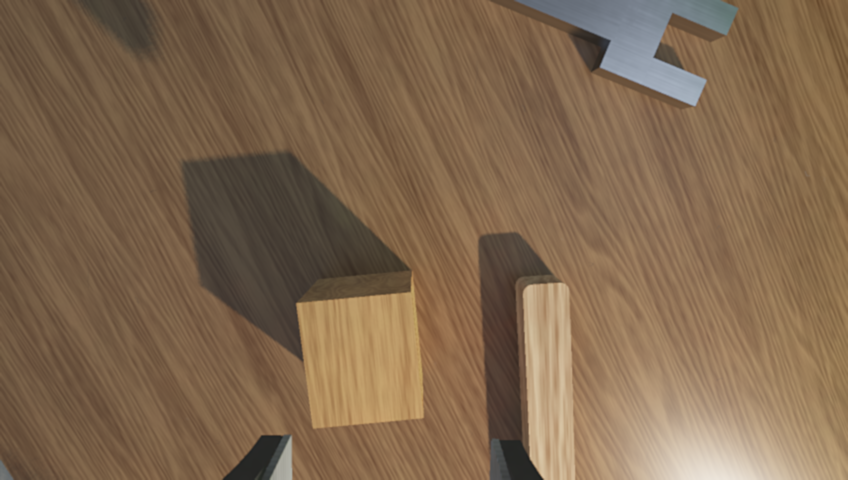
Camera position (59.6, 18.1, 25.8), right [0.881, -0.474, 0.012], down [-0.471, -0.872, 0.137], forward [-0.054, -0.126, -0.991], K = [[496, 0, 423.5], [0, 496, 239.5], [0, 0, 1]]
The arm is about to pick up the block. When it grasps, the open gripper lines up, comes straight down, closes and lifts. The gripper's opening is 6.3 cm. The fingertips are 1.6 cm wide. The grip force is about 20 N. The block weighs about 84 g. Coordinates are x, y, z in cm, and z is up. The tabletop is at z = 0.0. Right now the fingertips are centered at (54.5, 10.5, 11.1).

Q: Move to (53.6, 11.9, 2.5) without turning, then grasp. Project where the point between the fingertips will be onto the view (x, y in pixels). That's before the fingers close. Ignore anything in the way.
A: (369, 342)

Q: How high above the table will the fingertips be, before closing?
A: 2.5 cm

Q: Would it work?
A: Yes.

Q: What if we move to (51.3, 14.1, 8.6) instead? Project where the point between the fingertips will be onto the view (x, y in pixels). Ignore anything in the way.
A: (267, 379)

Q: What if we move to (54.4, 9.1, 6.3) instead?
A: (410, 423)
